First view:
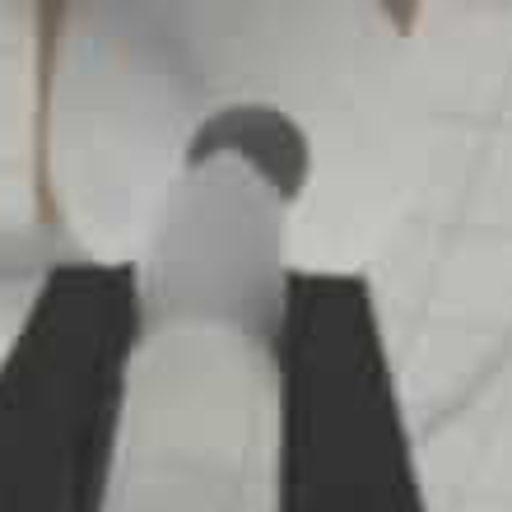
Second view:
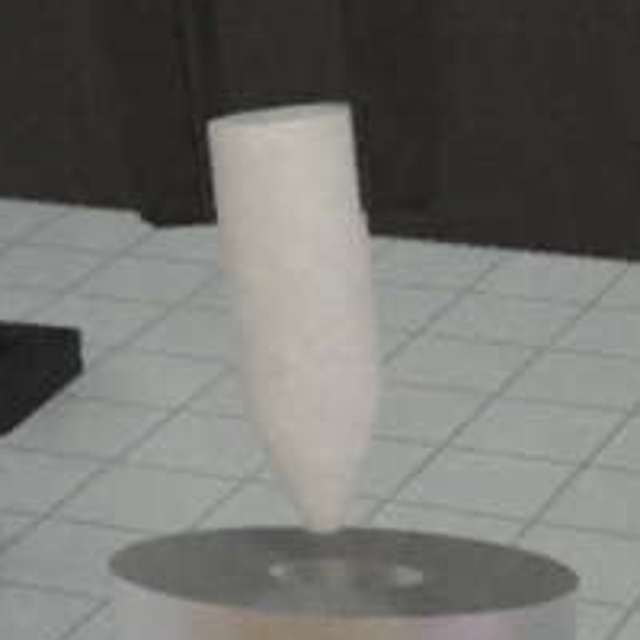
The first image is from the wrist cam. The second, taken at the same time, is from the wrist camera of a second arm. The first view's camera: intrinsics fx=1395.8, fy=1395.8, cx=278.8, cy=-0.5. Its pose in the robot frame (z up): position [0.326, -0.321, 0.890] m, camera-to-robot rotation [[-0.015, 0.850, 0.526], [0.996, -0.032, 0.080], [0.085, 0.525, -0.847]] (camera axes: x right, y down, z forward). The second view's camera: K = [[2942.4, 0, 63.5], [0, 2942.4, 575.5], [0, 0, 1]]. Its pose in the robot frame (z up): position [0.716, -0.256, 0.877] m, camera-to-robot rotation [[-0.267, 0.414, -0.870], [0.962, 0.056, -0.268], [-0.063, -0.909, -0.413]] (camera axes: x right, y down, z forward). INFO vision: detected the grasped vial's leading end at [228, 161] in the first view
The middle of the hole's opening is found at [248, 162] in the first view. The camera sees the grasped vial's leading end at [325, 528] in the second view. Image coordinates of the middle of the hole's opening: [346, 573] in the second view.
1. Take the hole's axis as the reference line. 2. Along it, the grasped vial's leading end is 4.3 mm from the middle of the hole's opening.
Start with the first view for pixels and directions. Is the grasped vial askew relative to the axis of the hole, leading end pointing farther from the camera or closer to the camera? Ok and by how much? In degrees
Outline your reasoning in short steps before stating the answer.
If it were straight, the grasped vial would be seen about 25° from end-on
It's seen about 29° from end-on
Its tail end leans 29 - 25 = 4° farther from the camera, so its leading end points closer to the camera
Answer: 4° closer
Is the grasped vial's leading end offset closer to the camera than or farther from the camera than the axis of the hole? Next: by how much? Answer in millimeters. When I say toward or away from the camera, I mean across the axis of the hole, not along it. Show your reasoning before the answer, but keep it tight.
The first view: leading end at [228, 161], hole at [248, 162]
The second view: leading end at [325, 528], hole at [346, 573]
Let g be the gap along the axis, d the offset away from the first view's camera, and s the offset to the right in the first view
s ≈ -2.5 mm
In the first view it looks -0.6 mm out along the axis: 0.42 g + 0.91 d + 0.01 s = -0.6
In the second view it looks 4.7 mm out along the axis: 0.98 g - 0.19 d - 0.01 s = 4.7
Solving: g = 4.3 mm, d = -2.6 mm
Answer: 2.6 mm closer
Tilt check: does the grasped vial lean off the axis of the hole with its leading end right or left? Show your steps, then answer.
Leading end at [228, 161]
30 mm back along its center line: [212, 301]
If it were straight, that would be at [247, 279]
The difference has a component of 39.0 px left
At about 9.47 px/mm, that's 39.0 / 9.47 = 4.1 mm
Its tail end leans asin(4.1 / 30) = 8° that way, so its leading end points right
Answer: Right
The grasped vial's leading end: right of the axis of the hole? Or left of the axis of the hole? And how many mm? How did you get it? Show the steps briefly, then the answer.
Leading end at [228, 161], hole at [248, 162]
Gap along the axis ≈ 4.3 mm
Pushed straight in, it lands at [226, 148]
Its miss has a component of 19.4 px left
Scale that way ≈ 7.75 px/mm
Offset = 19.4 / 7.75 = 2.5 mm
Answer: 2.5 mm left
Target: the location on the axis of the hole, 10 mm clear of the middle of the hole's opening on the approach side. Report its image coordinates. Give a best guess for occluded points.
[255, 196]
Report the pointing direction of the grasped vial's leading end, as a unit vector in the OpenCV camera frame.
[0.02, -0.39, 0.92]
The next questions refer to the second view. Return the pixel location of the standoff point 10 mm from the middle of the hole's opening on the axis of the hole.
[350, 479]
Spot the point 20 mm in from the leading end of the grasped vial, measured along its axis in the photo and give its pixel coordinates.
[305, 342]
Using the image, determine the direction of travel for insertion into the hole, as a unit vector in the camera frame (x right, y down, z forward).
[-0.02, 0.98, 0.20]
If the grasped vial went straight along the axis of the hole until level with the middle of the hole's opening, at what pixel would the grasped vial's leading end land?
[323, 568]
